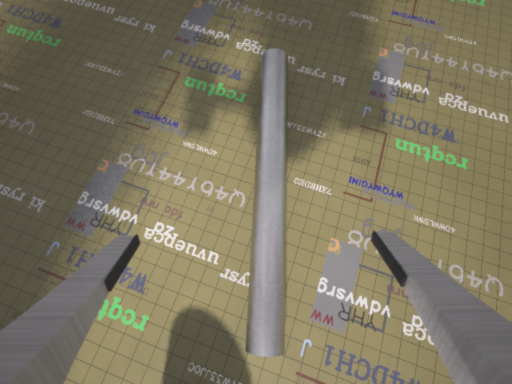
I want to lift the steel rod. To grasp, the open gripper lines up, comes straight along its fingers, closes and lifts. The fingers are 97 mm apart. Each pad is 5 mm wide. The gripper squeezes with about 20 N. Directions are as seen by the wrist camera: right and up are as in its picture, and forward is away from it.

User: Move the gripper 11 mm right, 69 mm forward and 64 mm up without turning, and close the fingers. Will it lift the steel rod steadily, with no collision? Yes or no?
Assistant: No

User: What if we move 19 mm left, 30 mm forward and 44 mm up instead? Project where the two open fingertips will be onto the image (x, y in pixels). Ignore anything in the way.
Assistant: (130, 146) and (311, 144)

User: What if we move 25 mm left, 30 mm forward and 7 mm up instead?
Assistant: (116, 216) and (299, 213)

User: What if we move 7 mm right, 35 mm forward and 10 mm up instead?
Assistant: (181, 210) and (355, 207)

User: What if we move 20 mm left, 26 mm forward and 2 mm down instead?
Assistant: (122, 233) and (309, 230)
